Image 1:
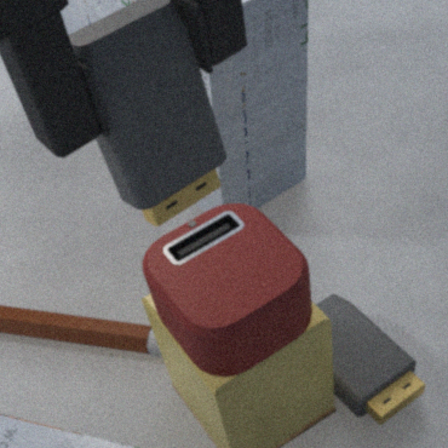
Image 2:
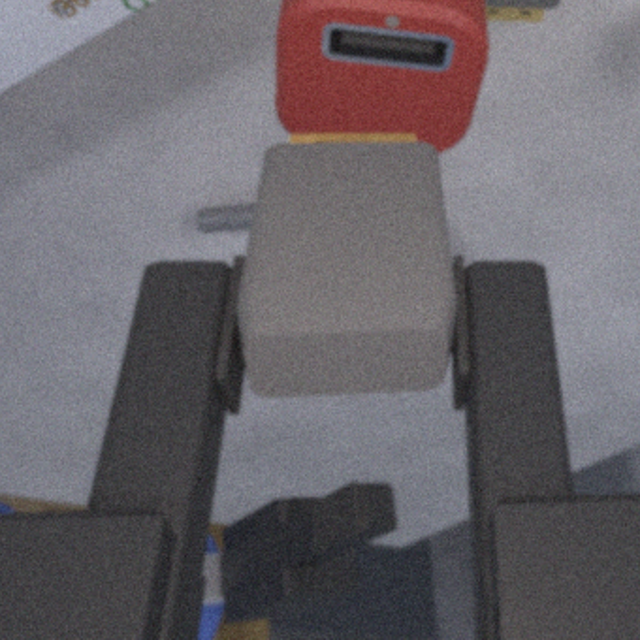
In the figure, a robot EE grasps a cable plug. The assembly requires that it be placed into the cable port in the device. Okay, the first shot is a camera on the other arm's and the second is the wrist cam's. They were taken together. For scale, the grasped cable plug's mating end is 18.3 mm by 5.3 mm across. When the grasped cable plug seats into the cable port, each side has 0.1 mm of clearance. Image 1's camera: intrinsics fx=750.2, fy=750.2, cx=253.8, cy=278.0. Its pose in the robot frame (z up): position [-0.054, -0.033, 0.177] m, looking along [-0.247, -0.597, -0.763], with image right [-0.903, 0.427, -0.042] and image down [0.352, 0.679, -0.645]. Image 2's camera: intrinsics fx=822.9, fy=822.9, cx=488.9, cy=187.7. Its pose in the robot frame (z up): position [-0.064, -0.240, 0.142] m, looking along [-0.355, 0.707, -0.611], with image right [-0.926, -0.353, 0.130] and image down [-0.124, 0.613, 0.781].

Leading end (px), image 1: (184, 203)
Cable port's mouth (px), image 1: (203, 237)
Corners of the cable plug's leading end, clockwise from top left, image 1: (144, 220), (209, 179), (222, 186), (157, 228)
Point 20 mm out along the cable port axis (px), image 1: (190, 179)
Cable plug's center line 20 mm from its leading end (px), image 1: (155, 124)
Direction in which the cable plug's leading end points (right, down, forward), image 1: [0.24, 0.76, 0.61]
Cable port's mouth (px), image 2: (388, 47)
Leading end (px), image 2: (353, 148)
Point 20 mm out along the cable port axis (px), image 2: (386, 141)
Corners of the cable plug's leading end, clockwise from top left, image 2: (288, 133), (416, 132), (415, 162), (291, 163)
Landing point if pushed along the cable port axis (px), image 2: (358, 63)
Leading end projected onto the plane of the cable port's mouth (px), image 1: (197, 255)
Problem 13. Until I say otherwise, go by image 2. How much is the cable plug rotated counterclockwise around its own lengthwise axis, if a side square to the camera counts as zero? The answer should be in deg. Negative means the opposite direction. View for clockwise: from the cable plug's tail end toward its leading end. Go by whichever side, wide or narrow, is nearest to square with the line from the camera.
2.8
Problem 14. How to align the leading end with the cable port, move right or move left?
Right
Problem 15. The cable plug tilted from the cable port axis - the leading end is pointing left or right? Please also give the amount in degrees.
1.3° left
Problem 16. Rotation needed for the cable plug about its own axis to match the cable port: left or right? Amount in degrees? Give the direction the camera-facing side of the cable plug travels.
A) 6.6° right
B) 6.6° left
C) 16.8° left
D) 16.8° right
A
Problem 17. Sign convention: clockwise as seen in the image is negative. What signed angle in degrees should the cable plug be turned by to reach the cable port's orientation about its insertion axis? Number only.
-6.6
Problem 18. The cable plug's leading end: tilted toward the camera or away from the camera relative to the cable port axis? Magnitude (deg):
15.5° away
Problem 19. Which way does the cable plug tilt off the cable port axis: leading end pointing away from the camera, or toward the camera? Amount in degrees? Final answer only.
15.5° away
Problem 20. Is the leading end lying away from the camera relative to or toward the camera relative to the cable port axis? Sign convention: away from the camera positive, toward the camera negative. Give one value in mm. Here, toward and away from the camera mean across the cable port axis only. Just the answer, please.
3.7
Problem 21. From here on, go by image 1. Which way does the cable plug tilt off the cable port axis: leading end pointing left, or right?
Right
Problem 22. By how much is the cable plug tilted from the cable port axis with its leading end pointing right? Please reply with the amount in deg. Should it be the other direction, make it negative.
5.4
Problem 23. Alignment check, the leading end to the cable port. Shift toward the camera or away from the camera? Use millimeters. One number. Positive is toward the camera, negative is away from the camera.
-5.3
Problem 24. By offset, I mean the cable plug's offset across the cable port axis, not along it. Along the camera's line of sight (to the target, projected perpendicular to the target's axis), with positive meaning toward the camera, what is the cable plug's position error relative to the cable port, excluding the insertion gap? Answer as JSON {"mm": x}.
{"mm": 5.3}
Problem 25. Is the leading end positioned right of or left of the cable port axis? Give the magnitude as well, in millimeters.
2.6 mm left
